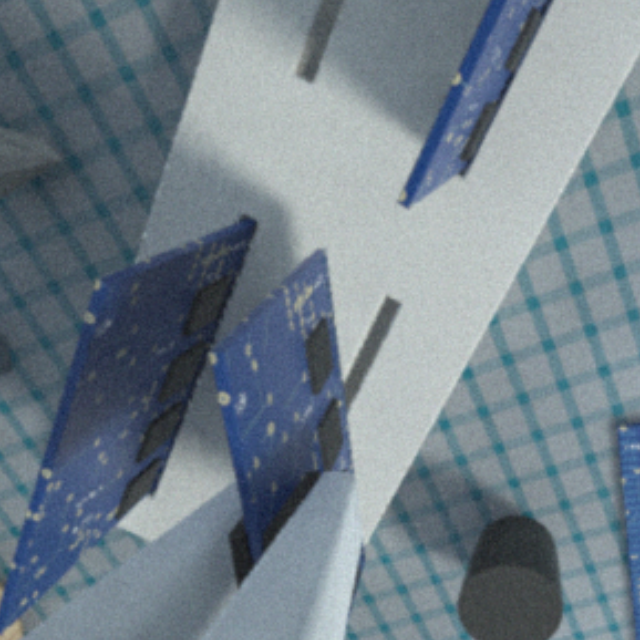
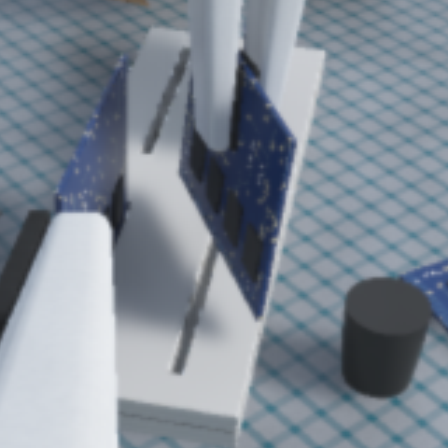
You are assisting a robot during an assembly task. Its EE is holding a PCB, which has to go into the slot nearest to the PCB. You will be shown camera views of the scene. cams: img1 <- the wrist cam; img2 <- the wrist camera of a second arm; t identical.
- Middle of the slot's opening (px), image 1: [325, 437]
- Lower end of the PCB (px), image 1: [343, 420]
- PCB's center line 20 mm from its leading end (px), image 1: [322, 468]
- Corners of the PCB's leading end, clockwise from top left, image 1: [317, 254], [327, 254], [365, 555], [357, 555]
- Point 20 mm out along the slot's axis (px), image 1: [294, 481]
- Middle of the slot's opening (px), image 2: [200, 288]
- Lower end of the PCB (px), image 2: [217, 243]
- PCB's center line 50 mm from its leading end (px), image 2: [242, 84]
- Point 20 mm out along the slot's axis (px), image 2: [203, 229]
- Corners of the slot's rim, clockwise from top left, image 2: [217, 215], [227, 217], [181, 373], [169, 371]
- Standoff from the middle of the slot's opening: 8 mm
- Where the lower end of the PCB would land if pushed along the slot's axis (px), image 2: [215, 267]
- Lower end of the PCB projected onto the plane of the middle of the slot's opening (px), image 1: [354, 404]

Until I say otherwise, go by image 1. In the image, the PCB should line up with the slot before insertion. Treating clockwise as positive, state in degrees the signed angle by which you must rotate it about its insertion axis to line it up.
+30°

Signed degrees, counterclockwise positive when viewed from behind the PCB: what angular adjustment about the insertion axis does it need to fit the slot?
-30

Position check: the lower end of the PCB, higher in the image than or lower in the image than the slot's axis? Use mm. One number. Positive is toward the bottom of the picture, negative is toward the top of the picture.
-7

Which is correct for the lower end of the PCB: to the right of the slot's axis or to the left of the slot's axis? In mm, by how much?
Right, 7 mm

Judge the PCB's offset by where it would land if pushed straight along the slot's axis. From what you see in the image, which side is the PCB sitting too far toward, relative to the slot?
The right

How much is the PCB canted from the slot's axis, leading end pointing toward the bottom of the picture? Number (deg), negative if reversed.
-1

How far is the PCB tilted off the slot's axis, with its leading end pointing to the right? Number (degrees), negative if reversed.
-4

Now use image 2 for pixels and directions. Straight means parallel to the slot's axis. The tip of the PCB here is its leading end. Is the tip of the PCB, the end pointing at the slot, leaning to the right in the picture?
No

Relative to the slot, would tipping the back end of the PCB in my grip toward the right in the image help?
No
